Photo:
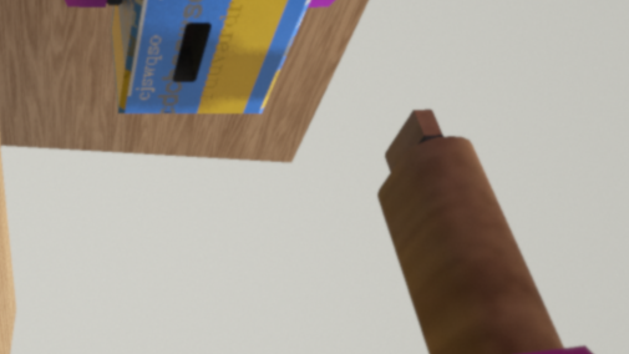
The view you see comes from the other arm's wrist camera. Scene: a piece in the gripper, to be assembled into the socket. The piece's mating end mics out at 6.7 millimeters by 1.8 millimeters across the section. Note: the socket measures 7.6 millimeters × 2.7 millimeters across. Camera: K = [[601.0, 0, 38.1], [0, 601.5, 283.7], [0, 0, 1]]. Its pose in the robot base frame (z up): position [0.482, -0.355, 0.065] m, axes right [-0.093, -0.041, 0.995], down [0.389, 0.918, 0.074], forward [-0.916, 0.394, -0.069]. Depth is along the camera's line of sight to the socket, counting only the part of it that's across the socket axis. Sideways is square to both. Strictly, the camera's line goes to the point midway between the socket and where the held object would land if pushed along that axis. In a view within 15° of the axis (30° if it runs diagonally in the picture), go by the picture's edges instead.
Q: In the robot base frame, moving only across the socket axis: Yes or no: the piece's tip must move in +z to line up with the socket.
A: No
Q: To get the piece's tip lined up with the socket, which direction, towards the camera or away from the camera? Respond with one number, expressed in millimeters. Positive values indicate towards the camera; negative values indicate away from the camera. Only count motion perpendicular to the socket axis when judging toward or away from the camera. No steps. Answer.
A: 14.5
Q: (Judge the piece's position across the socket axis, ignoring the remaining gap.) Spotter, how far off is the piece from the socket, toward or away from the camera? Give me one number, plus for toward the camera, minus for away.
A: -14.5 mm
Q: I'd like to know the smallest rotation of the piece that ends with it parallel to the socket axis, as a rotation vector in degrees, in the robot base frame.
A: [1, -1, 0]
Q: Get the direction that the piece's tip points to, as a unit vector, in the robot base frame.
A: [-0.79, -0.60, -0.08]
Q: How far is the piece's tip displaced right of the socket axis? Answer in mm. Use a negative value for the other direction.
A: 17.2
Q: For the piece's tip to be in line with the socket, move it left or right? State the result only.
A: Left
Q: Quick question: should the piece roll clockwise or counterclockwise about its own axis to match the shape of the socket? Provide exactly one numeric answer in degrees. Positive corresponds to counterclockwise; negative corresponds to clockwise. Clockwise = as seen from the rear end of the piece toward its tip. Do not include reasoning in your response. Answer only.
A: -3
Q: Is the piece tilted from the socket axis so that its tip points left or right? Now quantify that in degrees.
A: 1 degree right
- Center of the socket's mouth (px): [191, 54]
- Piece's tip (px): [406, 132]
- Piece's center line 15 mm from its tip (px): [453, 253]
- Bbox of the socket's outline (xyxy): [171, 22, 212, 82]
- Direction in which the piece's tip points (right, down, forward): [0.02, -0.87, 0.50]
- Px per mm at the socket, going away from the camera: 7.4
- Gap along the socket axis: 7.9 mm
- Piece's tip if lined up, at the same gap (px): [201, 107]
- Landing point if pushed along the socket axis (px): [384, 79]
